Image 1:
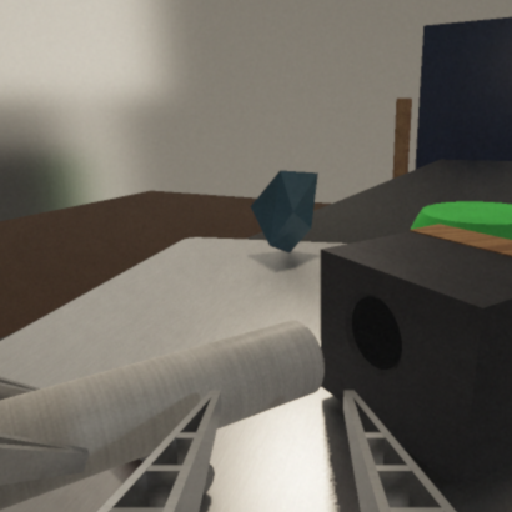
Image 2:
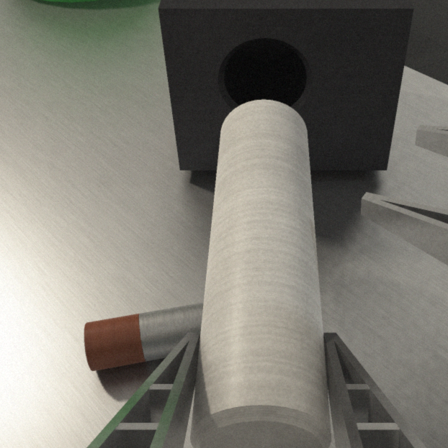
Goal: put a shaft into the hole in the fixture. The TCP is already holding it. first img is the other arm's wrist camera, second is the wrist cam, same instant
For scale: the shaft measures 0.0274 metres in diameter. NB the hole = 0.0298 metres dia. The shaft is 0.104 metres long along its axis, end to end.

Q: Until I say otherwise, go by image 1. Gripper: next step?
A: It's lined up and straight, so guide it straight in.
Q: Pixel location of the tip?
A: x=305, y=355
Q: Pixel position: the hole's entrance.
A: x=371, y=334
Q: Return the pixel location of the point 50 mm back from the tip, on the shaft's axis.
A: x=173, y=398
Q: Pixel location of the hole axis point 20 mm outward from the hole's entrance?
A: x=330, y=347
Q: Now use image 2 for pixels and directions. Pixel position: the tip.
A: x=264, y=133
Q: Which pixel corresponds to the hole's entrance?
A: x=265, y=81
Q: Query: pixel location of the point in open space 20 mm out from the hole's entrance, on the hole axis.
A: x=264, y=113
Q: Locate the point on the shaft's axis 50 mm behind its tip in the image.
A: x=262, y=246
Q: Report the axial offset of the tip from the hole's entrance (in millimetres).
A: 31.2 mm
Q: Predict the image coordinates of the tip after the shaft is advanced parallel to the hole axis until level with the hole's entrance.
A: x=264, y=81
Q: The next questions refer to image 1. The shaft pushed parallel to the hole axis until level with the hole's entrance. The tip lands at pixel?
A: x=371, y=334
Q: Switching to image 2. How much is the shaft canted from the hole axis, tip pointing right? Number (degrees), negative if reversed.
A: 0
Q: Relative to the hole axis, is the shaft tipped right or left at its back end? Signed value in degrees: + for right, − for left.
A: 0
